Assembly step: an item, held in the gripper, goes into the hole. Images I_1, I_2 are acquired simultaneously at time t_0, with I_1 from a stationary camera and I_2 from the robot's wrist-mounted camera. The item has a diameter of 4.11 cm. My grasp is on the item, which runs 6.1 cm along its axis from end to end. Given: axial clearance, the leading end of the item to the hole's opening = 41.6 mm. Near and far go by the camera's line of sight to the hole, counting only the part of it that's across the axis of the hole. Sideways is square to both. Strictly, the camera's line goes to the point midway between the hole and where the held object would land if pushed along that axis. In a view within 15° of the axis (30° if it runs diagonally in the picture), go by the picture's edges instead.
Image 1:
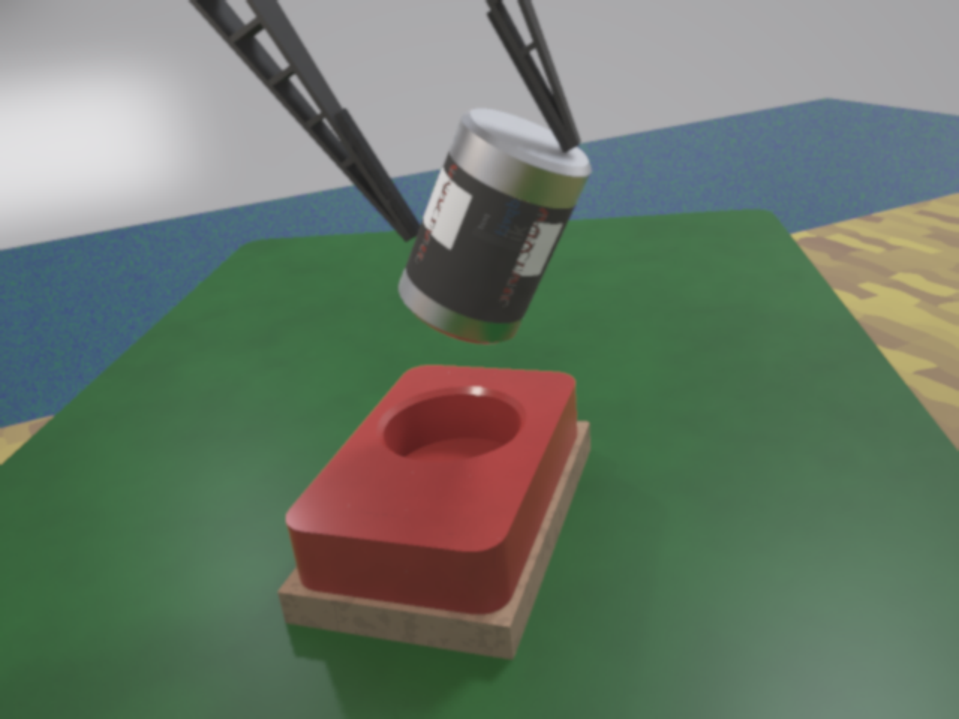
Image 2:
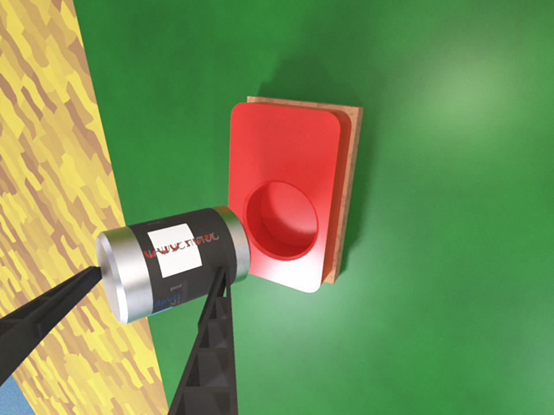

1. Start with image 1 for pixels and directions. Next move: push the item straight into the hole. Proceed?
No. Swing the item's tail end 26° to the left and 7° further from the camera, pivoting on its leading end. Shift the item 6.0 mm to the left and 2.7 mm further from the camera. Then slide it straight in.
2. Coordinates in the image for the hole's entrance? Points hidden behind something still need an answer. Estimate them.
[451, 421]
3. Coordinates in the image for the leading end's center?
[456, 311]
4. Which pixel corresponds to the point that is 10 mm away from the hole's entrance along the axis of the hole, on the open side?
[448, 395]
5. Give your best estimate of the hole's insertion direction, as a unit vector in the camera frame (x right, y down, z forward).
[0.09, 0.90, 0.43]
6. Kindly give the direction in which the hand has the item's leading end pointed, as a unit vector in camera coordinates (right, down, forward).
[-0.36, 0.80, 0.47]
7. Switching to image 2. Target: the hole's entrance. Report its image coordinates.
[278, 221]
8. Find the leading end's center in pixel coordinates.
[231, 242]
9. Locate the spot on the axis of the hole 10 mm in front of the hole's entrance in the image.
[270, 226]
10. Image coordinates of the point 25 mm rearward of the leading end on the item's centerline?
[186, 256]
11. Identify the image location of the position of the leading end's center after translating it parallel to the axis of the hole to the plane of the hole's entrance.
[268, 218]
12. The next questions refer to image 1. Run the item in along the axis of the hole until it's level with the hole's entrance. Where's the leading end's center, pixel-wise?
[469, 422]
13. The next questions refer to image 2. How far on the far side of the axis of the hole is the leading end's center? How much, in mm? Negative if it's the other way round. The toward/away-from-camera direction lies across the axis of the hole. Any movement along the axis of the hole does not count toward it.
4.7
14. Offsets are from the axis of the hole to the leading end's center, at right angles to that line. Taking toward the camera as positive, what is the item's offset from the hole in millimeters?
-4.7 mm
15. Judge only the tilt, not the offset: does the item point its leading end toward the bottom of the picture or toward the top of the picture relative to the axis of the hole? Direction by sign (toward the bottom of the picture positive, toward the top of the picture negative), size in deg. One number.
15
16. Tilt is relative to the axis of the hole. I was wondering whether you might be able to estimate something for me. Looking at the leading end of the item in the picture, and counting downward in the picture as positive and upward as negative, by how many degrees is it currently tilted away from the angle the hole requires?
+15°
